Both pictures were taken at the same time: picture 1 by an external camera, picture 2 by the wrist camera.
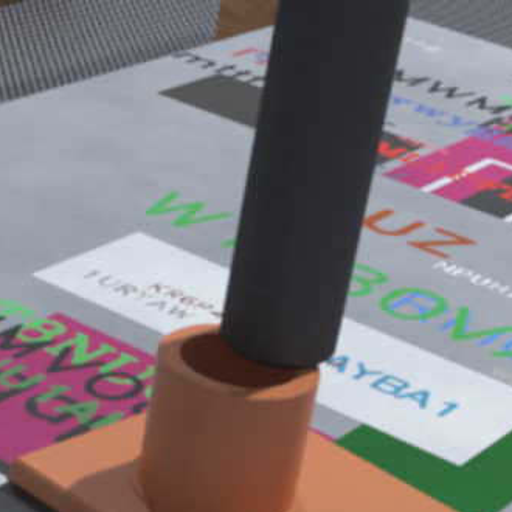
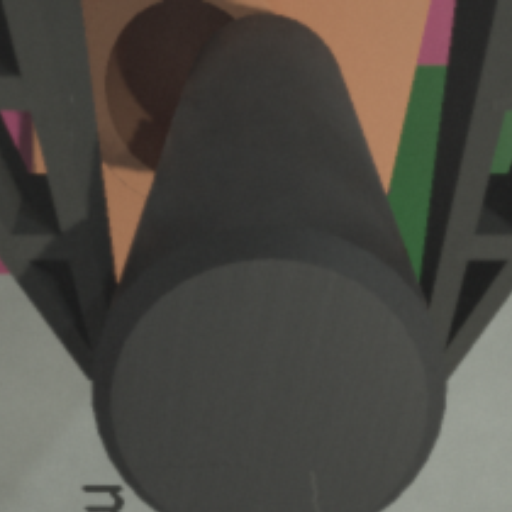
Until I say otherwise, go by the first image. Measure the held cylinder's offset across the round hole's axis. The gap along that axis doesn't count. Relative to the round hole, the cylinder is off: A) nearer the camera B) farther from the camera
B
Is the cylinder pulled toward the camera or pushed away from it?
pushed
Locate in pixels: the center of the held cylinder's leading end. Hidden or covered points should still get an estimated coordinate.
(276,345)
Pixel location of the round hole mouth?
(239,359)
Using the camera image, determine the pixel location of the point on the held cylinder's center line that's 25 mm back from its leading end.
(293,260)
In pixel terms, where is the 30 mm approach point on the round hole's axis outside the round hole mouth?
(258,255)
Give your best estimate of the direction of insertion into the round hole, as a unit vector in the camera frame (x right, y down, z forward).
[-0.12, 0.87, 0.47]
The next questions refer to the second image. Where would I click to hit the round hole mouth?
(187,94)
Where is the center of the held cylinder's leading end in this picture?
(265,106)
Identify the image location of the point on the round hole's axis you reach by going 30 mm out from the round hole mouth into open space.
(175,131)
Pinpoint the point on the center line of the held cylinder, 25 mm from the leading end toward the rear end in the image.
(265,137)
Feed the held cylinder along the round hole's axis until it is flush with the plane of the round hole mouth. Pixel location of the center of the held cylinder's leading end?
(265,106)
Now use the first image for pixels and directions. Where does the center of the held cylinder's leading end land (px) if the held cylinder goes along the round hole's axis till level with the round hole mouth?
(276,345)
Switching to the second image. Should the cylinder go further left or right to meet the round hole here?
left
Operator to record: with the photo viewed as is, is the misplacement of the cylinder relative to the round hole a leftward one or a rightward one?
Rightward
